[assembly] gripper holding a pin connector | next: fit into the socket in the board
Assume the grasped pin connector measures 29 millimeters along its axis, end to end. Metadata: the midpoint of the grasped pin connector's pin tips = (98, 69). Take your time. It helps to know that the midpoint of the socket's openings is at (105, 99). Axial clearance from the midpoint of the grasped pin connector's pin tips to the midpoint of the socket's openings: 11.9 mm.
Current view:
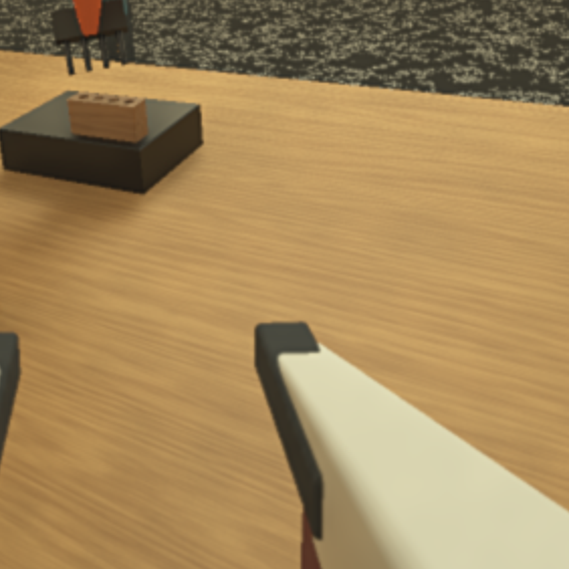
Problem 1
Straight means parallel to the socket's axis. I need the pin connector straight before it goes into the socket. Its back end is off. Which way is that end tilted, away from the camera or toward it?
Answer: Away from the camera.
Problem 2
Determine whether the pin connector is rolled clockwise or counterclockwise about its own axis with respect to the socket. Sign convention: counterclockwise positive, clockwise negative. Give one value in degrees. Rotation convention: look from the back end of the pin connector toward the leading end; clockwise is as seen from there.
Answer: +32.2
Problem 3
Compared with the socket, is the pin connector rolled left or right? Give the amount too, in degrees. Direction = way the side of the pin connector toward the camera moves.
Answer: Right, 32.2°
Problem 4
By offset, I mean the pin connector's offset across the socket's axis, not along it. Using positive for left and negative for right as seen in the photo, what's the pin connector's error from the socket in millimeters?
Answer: +2 mm
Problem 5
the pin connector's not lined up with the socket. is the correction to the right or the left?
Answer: to the right
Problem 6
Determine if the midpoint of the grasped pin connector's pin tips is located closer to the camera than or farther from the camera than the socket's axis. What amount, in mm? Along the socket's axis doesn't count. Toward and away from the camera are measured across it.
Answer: Unclear from this view: probably between 2 mm farther and 14 mm farther. I'd look again from closer, or from another side.
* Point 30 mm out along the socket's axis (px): (98, 33)
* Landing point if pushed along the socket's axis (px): (101, 94)
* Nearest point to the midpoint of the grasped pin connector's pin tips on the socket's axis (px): (102, 73)
